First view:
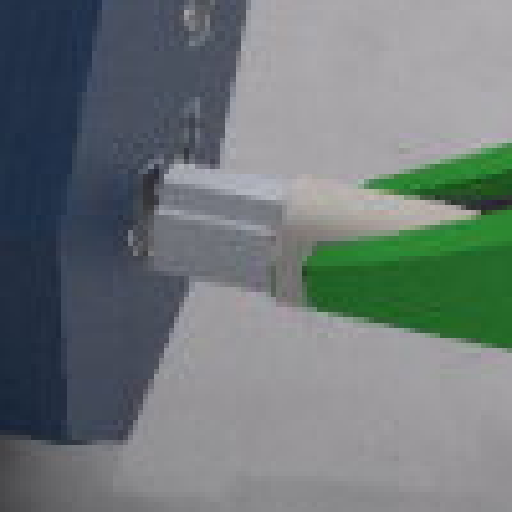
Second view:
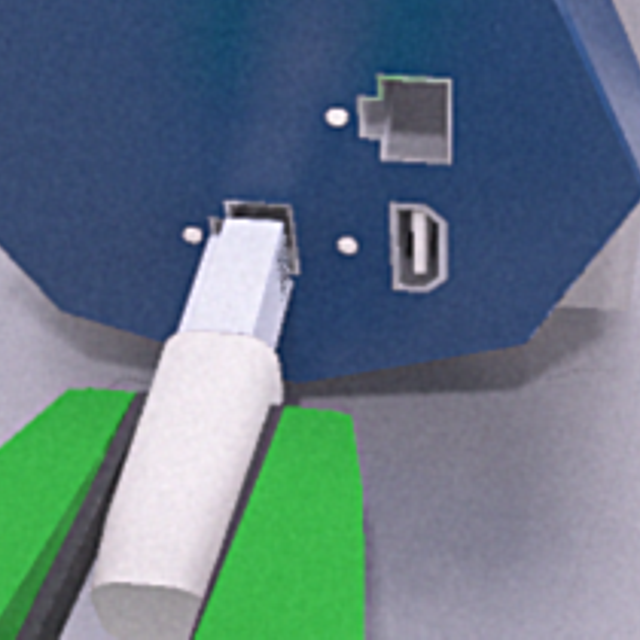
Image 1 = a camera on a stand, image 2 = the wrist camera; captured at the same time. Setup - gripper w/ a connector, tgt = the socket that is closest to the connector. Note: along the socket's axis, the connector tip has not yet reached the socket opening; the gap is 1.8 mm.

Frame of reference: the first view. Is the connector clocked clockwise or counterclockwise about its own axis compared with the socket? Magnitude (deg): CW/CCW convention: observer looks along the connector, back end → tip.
0°
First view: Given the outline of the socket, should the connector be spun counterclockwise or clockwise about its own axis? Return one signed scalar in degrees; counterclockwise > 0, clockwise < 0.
0
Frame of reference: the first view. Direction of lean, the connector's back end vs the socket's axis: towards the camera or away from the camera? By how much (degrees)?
0°
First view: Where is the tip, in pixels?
(162, 215)
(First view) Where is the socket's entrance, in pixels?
(147, 213)
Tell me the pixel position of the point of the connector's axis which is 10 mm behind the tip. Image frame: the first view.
(243, 231)
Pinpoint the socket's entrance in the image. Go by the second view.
(263, 238)
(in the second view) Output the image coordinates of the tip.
(259, 250)
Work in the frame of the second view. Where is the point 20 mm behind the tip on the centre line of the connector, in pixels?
(213, 411)
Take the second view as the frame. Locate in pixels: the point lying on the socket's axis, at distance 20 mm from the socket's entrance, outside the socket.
(218, 394)
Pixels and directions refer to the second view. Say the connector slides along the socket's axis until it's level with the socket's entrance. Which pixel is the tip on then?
(263, 238)
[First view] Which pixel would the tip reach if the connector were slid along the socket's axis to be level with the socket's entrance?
(147, 213)
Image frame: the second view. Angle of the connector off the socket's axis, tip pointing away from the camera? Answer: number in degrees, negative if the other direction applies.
0
